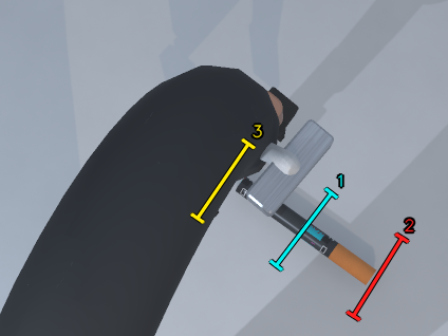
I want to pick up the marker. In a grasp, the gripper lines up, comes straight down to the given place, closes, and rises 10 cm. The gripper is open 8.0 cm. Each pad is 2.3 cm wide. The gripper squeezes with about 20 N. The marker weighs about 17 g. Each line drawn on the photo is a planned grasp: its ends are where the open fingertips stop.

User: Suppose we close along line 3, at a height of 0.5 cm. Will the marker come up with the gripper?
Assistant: No
